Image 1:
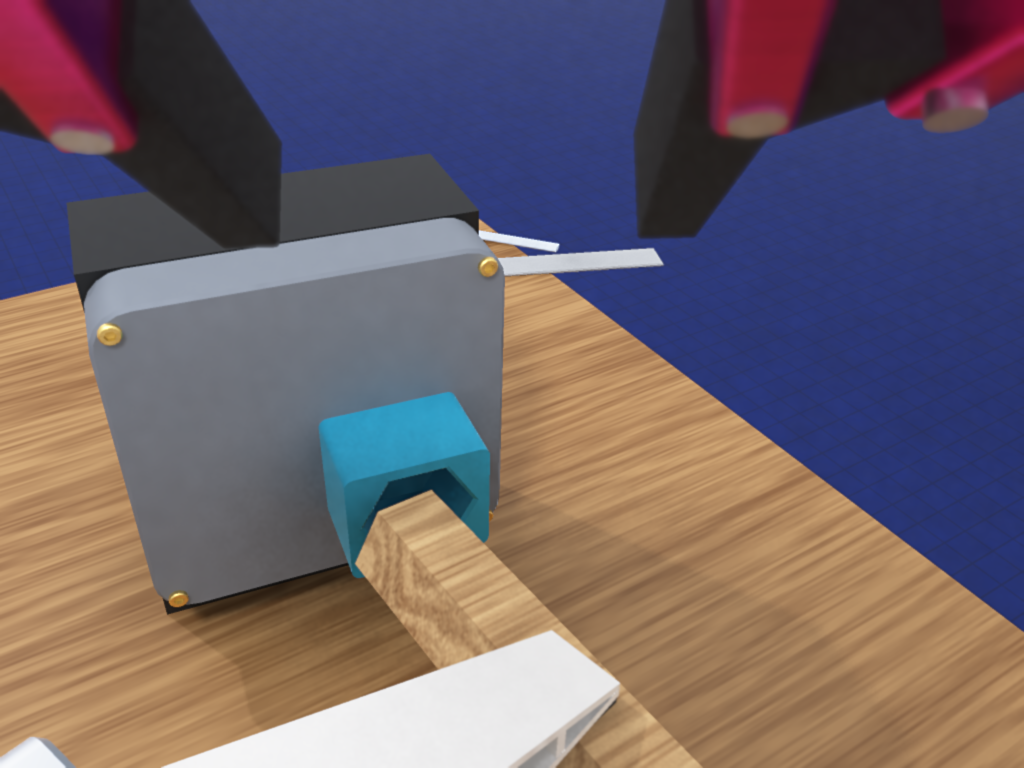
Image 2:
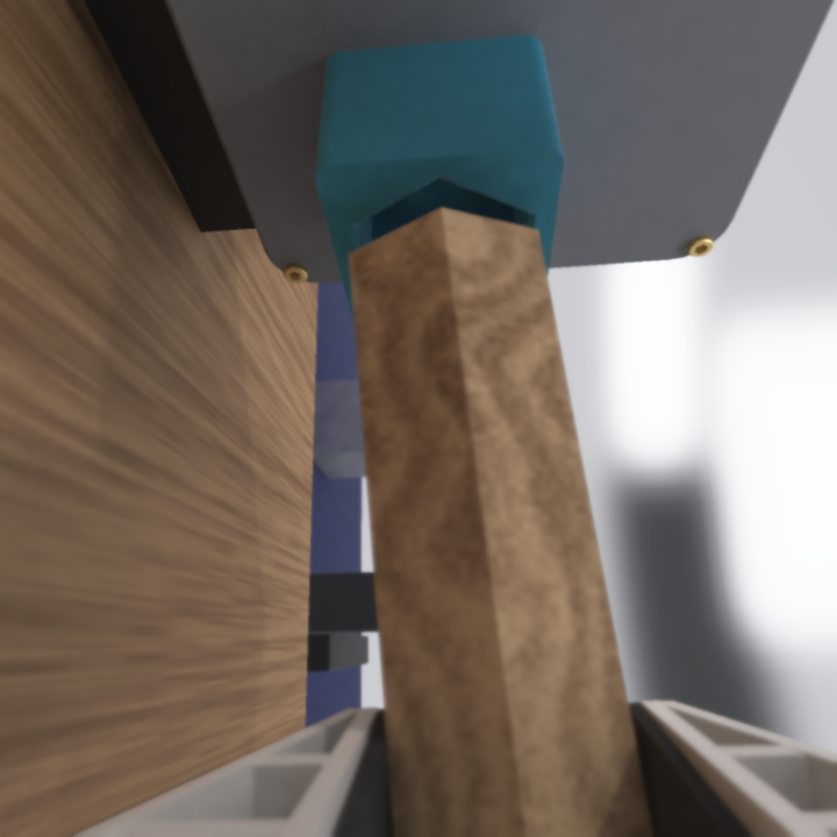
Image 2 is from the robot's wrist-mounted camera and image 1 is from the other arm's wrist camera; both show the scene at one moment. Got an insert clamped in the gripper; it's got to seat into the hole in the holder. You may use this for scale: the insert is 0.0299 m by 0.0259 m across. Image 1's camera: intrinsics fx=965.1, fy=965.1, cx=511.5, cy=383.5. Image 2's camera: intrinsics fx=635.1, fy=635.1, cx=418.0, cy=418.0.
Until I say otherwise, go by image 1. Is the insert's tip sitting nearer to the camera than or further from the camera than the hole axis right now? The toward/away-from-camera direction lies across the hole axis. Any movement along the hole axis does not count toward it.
Nearer

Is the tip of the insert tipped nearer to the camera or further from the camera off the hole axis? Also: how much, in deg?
1° further
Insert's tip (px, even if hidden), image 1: (407, 538)
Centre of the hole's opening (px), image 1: (420, 514)
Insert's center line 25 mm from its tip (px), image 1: (458, 597)
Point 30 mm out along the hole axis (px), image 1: (459, 596)
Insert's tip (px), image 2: (444, 266)
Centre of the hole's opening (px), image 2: (443, 259)
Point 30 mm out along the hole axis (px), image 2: (451, 421)
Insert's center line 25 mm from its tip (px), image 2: (465, 428)
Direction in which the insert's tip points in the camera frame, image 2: [-0.10, -0.94, 0.31]
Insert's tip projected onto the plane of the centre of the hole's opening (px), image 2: (442, 231)
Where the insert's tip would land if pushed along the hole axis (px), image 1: (398, 520)

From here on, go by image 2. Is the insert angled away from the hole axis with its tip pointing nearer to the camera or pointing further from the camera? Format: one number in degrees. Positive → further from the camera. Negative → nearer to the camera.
-12
